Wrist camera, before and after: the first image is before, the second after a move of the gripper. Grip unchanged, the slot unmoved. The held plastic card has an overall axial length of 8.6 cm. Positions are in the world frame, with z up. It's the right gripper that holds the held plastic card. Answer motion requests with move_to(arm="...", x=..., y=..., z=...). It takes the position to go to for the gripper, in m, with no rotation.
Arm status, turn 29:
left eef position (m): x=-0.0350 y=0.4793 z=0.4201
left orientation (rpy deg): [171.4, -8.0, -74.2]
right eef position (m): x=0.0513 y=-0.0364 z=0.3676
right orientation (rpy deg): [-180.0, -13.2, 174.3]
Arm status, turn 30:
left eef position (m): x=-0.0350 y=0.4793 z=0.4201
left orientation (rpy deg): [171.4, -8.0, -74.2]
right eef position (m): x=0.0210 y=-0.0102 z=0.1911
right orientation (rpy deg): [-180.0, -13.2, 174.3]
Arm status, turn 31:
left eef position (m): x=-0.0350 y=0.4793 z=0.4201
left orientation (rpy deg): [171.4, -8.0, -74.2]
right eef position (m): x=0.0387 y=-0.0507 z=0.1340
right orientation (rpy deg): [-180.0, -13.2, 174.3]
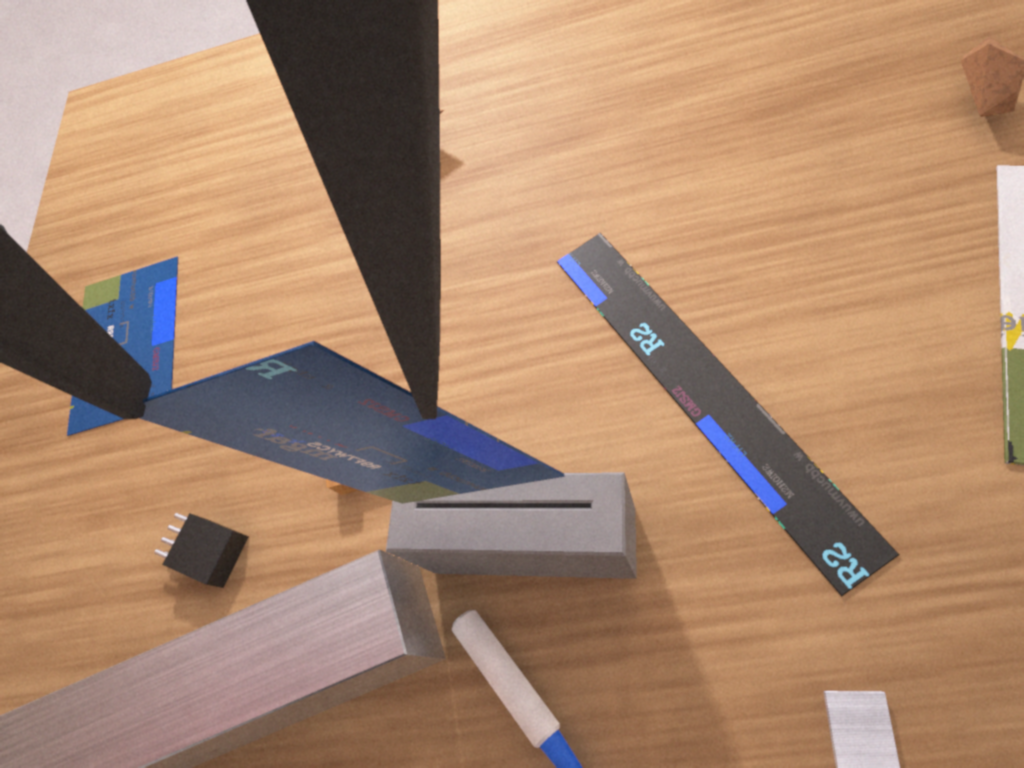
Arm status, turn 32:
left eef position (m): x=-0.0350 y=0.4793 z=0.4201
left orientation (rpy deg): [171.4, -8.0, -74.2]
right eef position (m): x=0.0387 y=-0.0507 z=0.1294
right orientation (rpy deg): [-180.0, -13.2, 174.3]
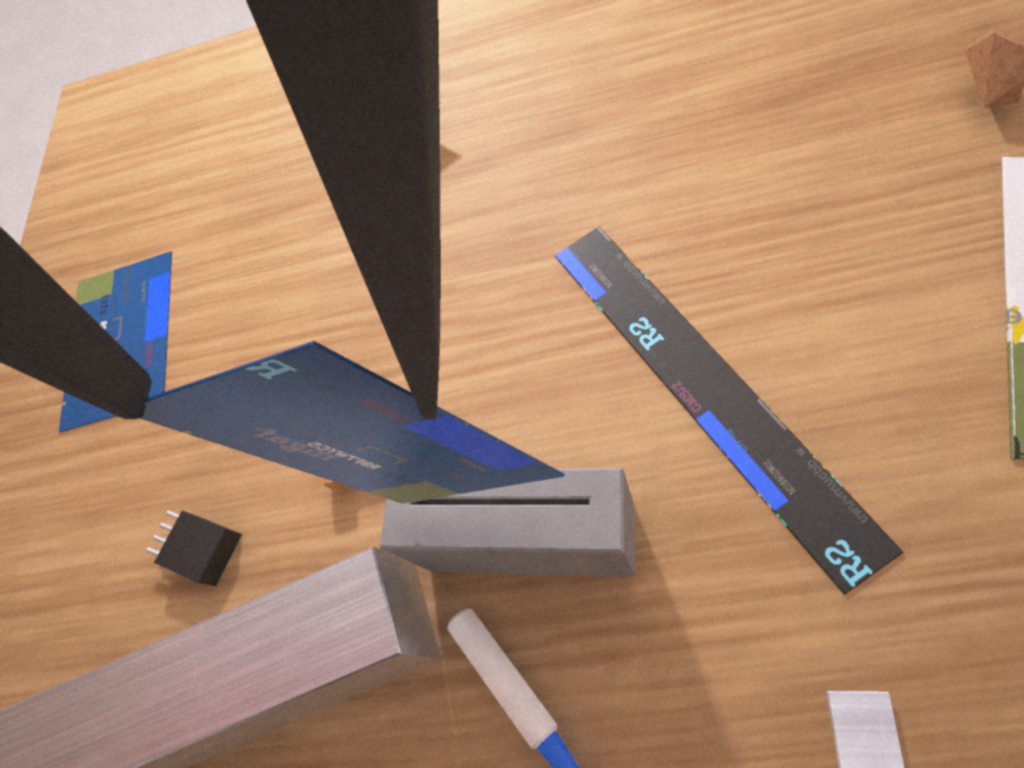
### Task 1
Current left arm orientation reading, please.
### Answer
[171.4, -8.0, -74.2]

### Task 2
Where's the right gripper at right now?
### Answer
x=0.0387 y=-0.0507 z=0.1294
